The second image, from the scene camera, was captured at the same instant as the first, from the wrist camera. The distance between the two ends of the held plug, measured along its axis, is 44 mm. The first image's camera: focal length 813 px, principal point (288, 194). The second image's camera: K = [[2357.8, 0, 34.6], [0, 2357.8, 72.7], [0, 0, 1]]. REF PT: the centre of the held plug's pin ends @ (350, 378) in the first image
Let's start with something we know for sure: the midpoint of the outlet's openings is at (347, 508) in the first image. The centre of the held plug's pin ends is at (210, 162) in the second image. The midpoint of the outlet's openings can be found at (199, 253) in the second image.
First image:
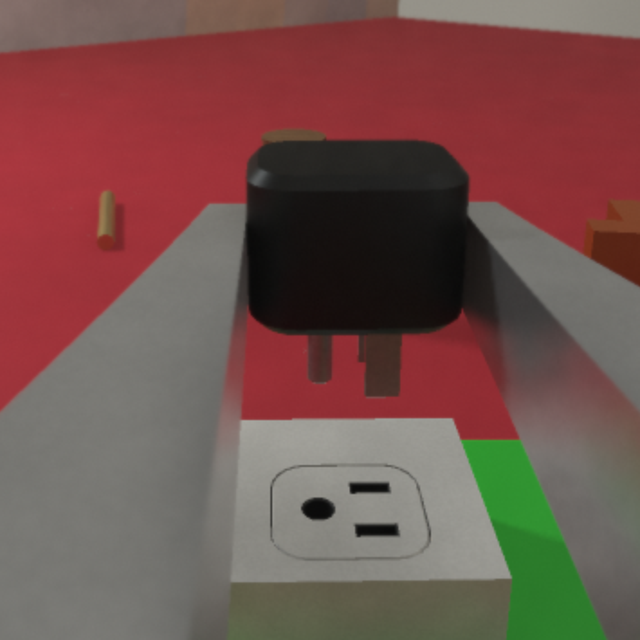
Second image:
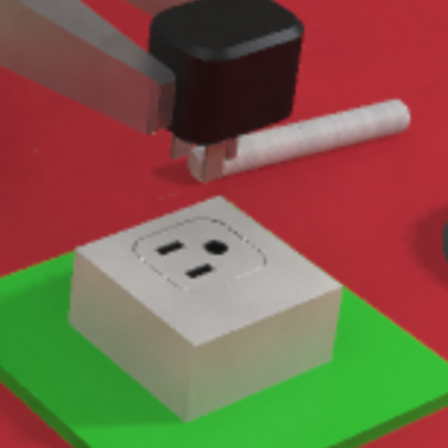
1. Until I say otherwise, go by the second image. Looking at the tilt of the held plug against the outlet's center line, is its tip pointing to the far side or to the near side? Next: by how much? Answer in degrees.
0°
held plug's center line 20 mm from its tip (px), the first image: (352, 281)
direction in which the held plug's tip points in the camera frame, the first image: [0.01, 0.95, 0.30]
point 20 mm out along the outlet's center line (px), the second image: (206, 191)
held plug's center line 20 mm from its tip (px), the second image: (218, 97)
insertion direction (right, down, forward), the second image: [-0.06, 0.86, 0.50]
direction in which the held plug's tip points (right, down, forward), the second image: [-0.07, 0.86, 0.50]
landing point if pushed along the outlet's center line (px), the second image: (199, 254)
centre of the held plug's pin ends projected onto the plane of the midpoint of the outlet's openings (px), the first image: (347, 507)
